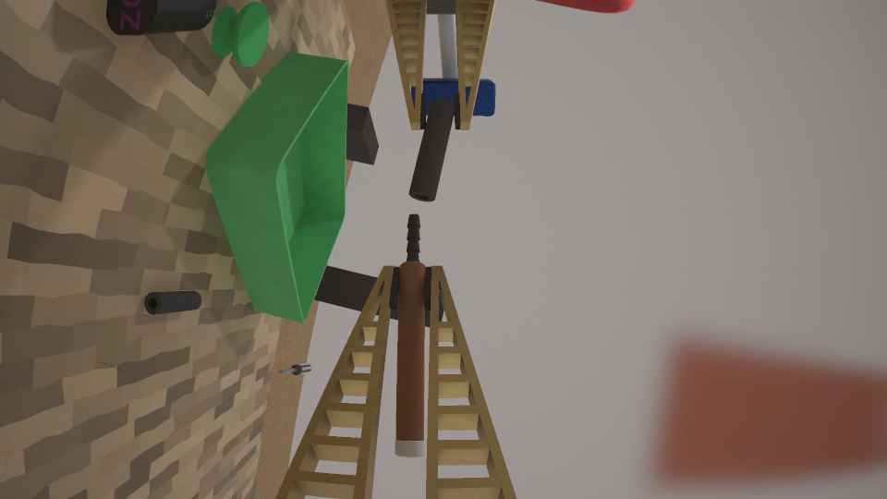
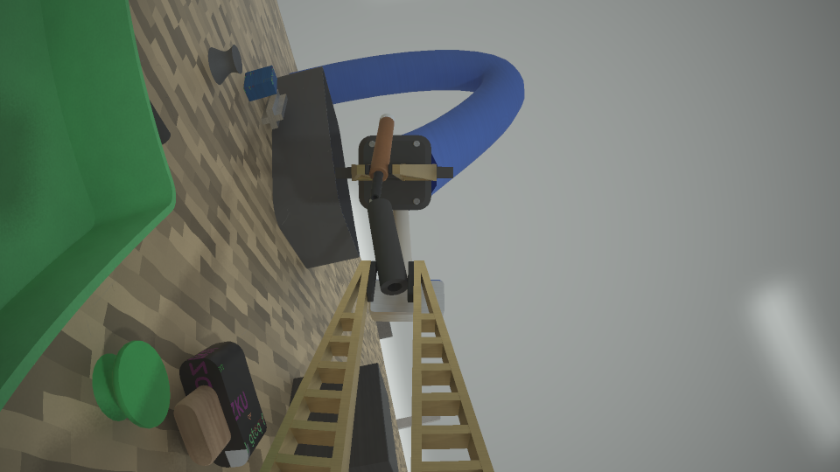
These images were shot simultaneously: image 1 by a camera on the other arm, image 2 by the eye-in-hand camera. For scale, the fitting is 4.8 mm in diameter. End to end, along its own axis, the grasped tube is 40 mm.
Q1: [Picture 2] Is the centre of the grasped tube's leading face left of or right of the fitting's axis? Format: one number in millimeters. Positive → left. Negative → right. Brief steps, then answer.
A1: Leading end at (379, 206), fitting at (375, 197)
Gap along the axis ≈ 8.5 mm
Pushed straight on, it lands at (380, 195)
Its miss has a component of 5.3 px right
Scale that way ≈ 2.34 px/mm
Offset = 5.3 / 2.34 = 2.3 mm
=> -2.3
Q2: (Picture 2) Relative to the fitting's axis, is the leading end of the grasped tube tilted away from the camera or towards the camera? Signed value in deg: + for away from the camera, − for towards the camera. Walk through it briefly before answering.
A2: Leading end at (379, 206)
30 mm back along its center line: (390, 264)
If it were straight, that would be at (372, 256)
The difference has a component of 7.6 px away from the camera
At about 2.02 px/mm, that's 7.6 / 2.02 = 3.8 mm
Its back end leans asin(3.8 / 30) = 7° that way, so its leading end points towards the camera
=> -7
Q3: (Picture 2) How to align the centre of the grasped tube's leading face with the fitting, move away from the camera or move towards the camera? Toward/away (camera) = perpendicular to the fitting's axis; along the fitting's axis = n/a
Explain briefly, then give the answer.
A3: Picture 2: leading end at (379, 206), fitting at (375, 197)
Picture 1: leading end at (421, 197), fitting at (414, 216)
Let g be the gap along the axis, d the offset away from picture 2's camera, and s the offset to the right in picture 2
s ≈ 2.3 mm
In picture 2 it looks 3.4 mm out along the axis: 0.57 g + 0.82 d - 0.01 s = 3.4
In picture 1 it looks 7.1 mm out along the axis: 0.9 g + 0.43 d + 0.11 s = 7.1
Solving: g = 8.4 mm, d = -1.7 mm
=> Away
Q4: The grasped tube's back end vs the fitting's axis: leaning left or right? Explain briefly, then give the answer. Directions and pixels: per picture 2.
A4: Leading end at (379, 206)
30 mm back along its center line: (390, 264)
If it were straight, that would be at (372, 256)
The difference has a component of 18.6 px right
At about 2.79 px/mm, that's 18.6 / 2.79 = 6.7 mm
Its back end leans asin(6.7 / 30) = 13° that way, so its leading end points left
=> Right
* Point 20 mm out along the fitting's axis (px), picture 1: (415, 168)
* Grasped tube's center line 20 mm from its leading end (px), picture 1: (433, 149)
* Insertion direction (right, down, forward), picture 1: [0.00, 0.93, -0.38]
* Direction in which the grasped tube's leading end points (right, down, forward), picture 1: [-0.20, 0.96, -0.22]
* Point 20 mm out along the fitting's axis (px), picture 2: (370, 226)
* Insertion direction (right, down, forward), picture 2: [0.00, -0.64, 0.77]
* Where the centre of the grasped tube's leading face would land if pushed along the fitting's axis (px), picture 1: (421, 217)
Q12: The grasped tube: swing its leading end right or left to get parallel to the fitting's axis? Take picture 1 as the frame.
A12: Right
